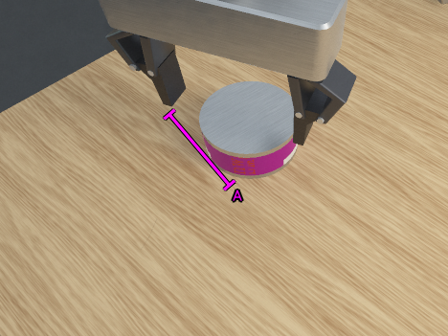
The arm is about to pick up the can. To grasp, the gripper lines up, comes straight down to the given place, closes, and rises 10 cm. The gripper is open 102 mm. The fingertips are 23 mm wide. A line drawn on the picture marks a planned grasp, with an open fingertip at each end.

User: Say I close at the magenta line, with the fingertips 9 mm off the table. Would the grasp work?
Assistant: No
